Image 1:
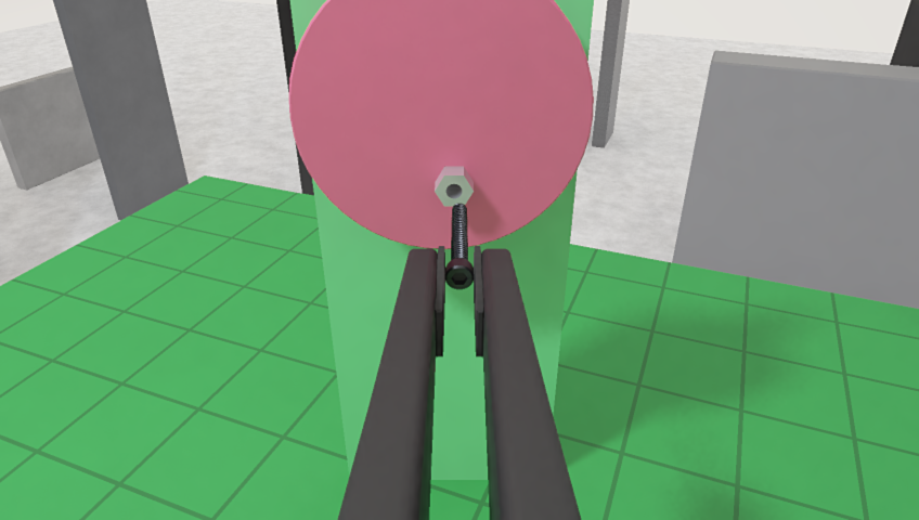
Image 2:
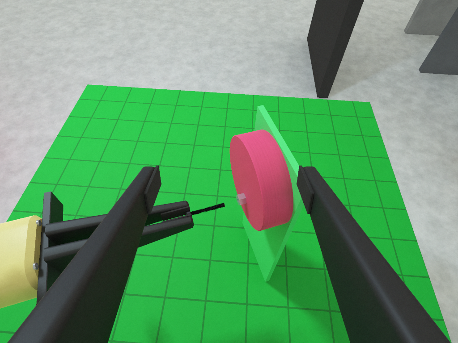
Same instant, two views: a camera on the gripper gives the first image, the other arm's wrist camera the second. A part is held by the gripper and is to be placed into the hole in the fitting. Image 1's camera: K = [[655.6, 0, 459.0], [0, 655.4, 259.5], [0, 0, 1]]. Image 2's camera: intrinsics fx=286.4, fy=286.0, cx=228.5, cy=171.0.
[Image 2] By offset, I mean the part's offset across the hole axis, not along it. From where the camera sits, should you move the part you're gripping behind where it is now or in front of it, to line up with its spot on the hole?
Behind

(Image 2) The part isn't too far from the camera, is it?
No, it isn't.

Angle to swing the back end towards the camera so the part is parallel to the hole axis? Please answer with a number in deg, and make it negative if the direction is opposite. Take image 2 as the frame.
0

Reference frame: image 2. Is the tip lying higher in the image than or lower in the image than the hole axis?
Lower
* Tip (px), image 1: [459, 209]
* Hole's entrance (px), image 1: [454, 191]
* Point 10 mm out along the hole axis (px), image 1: [453, 207]
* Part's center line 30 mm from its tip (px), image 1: [459, 271]
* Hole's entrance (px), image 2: [237, 200]
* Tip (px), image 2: [224, 204]
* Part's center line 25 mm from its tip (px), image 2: [195, 212]
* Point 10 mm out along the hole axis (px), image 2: [226, 202]
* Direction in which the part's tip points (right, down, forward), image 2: [0.95, -0.24, 0.20]
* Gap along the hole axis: 12.8 mm
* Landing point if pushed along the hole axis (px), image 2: [238, 200]
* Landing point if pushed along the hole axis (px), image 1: [459, 188]
